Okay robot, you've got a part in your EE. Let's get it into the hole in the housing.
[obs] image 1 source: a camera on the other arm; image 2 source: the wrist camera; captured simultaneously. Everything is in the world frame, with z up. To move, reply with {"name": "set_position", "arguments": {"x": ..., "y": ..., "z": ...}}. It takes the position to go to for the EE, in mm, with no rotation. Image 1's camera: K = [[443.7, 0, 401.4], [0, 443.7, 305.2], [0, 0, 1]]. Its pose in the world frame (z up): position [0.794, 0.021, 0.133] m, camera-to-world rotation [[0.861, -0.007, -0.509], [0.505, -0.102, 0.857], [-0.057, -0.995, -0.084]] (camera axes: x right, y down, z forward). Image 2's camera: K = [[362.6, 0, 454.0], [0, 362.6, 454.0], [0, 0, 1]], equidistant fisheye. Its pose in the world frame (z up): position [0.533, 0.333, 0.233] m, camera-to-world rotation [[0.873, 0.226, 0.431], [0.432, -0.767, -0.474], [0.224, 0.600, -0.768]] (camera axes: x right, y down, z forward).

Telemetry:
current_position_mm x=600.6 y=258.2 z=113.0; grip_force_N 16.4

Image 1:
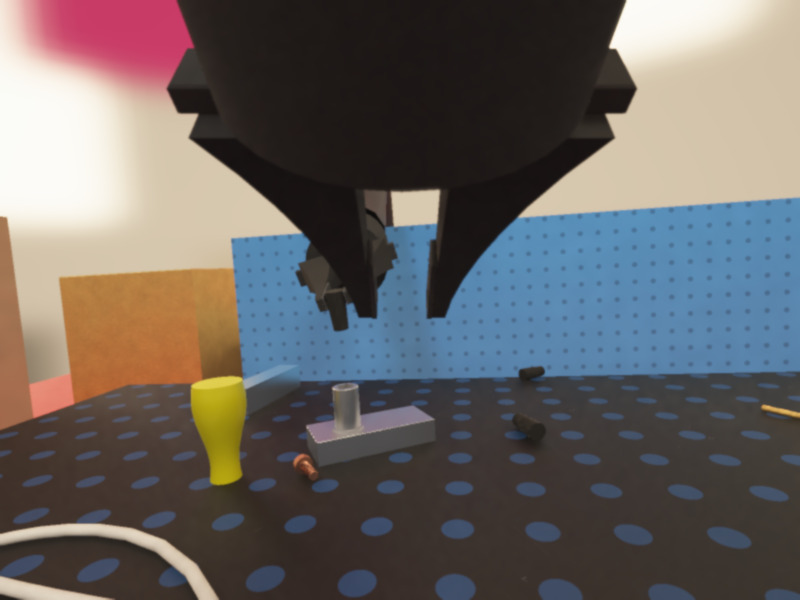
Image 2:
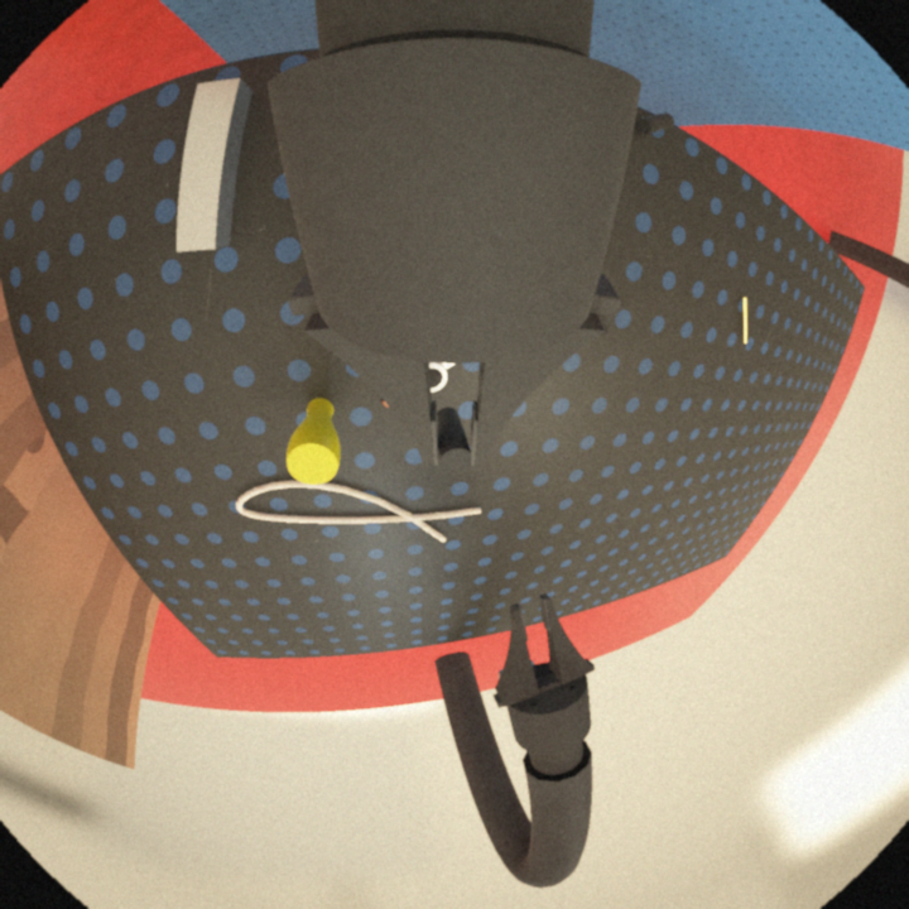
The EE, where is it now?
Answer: x=600.6 y=258.2 z=113.0

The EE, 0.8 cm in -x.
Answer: {"name": "set_position", "arguments": {"x": 592.6, "y": 258.2, "z": 113.0}}
